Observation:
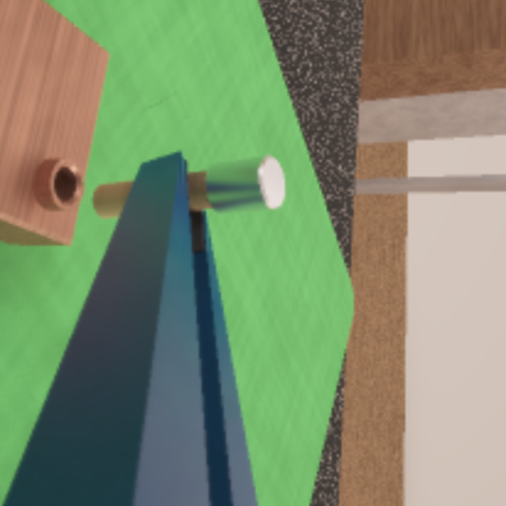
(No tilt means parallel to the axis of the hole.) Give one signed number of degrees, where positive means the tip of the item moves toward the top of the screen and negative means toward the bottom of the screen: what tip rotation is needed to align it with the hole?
4.1
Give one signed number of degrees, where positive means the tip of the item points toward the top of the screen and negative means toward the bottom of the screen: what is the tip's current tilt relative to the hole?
-4.1
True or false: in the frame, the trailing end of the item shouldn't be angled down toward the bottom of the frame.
False
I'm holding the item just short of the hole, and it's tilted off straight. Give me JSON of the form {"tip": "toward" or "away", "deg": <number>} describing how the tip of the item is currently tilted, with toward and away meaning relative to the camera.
{"tip": "away", "deg": 3.1}
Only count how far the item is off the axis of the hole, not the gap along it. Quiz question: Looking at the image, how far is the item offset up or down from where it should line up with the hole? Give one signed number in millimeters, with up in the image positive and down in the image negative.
-4.1 mm
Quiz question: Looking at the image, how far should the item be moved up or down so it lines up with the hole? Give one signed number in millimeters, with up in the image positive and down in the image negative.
+4.1 mm
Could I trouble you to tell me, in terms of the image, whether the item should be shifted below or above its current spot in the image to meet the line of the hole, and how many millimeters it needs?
Above, 4.1 mm
